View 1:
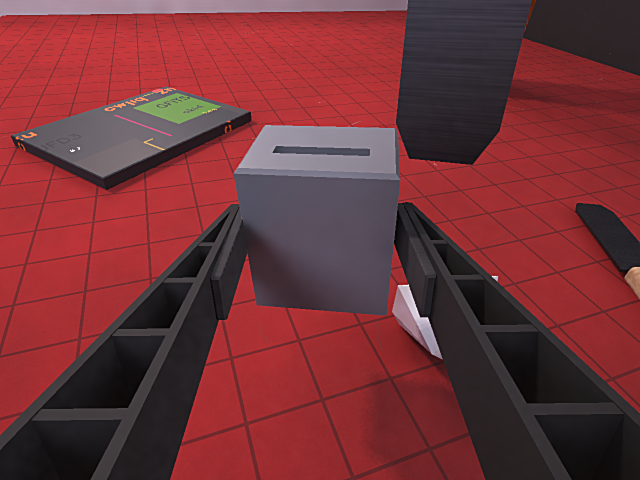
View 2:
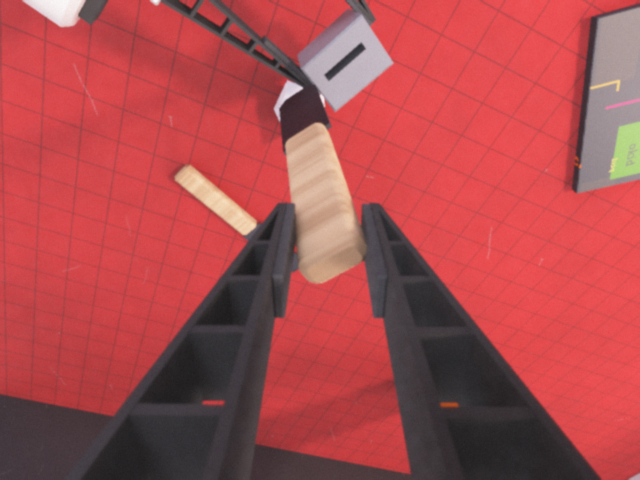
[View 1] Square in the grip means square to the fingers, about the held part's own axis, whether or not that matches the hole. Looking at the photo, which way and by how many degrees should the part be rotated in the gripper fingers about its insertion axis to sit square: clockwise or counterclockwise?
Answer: clockwise, 31°
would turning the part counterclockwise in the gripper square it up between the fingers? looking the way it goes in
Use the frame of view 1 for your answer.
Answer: no
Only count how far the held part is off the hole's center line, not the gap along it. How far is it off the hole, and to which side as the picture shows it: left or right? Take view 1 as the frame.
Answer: 27.5 mm to the right
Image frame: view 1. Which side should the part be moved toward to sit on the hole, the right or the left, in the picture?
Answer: left
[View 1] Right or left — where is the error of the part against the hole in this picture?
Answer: Right
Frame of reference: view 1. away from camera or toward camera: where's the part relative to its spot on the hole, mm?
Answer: toward camera, 3.8 mm
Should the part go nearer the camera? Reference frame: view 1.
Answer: No
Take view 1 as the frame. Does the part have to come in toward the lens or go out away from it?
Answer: out
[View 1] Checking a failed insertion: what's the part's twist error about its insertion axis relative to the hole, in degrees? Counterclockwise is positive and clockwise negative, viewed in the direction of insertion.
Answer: -8°
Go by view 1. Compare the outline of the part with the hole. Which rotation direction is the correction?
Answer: Counterclockwise
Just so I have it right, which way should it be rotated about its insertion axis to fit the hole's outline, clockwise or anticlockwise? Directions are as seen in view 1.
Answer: Anticlockwise
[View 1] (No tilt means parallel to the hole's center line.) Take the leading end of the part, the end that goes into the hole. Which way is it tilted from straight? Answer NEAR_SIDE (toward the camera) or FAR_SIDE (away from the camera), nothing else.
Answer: NEAR_SIDE
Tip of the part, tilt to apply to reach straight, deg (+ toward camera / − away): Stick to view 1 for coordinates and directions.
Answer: -3°
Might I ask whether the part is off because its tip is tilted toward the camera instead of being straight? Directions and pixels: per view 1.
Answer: Yes
